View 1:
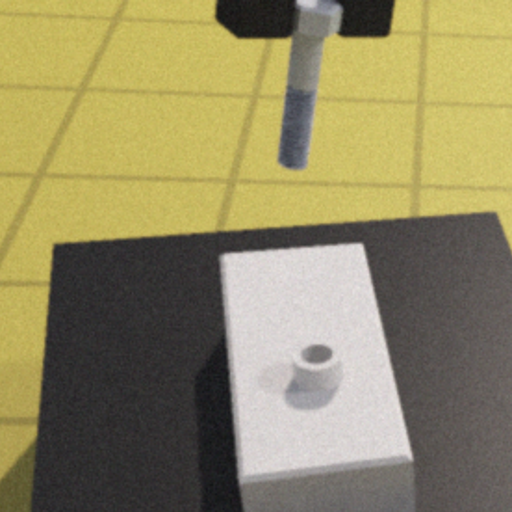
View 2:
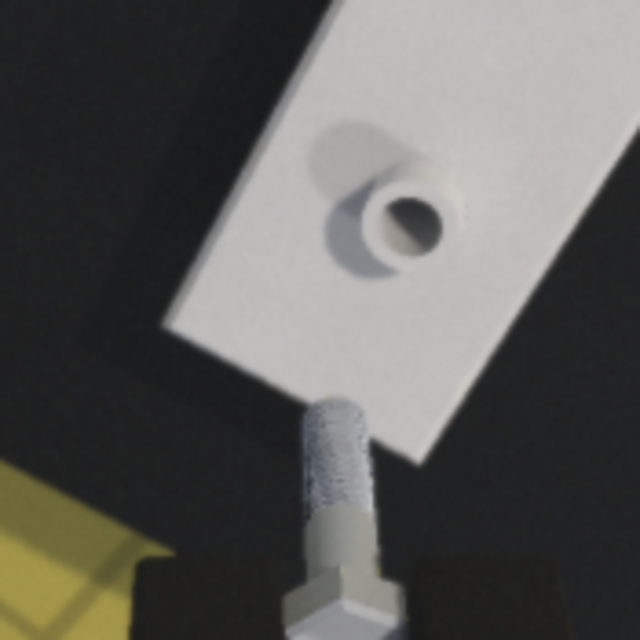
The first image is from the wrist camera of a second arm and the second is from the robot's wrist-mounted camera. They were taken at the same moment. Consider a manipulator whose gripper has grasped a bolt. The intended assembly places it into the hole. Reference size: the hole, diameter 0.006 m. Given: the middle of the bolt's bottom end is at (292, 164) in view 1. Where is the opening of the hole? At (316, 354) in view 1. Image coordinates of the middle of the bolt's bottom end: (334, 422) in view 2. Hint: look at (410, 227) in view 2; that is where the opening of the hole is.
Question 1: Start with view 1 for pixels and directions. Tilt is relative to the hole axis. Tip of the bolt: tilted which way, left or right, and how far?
12° to the left
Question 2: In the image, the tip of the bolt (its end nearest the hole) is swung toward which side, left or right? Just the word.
left
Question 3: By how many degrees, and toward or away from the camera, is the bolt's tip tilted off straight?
3 degrees, toward the camera.
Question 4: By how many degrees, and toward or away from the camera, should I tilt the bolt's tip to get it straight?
3 degrees, away from the camera.
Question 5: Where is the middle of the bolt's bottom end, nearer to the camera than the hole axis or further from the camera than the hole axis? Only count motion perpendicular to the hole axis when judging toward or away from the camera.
Further
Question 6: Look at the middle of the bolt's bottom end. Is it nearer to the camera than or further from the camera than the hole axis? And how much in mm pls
Further, 1.3 mm
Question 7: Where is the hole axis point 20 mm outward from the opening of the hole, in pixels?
(306, 263)
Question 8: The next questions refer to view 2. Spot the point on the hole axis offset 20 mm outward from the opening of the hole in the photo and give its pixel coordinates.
(374, 326)
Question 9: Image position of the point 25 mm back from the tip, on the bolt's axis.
(346, 635)
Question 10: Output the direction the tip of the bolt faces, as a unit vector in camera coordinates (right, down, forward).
[0.00, -0.53, 0.85]
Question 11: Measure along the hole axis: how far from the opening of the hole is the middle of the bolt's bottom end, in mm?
38.7 mm
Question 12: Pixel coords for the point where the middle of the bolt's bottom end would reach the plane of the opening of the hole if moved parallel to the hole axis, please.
(411, 212)
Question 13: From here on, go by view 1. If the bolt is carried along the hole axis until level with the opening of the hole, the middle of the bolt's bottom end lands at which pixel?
(312, 349)
